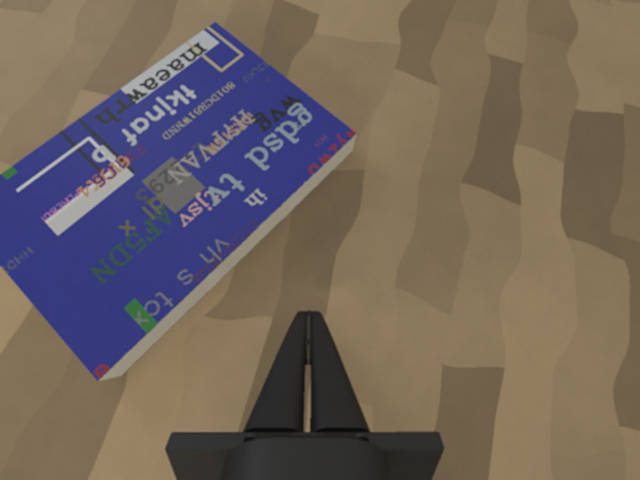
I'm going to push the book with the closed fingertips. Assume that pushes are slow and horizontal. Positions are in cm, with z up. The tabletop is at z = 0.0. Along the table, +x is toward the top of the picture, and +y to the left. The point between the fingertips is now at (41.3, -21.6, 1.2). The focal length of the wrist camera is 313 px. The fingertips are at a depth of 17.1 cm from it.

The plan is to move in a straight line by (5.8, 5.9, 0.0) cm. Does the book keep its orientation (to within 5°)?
Yes

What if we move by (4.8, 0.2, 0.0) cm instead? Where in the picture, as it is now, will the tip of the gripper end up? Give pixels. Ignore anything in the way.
(306, 229)
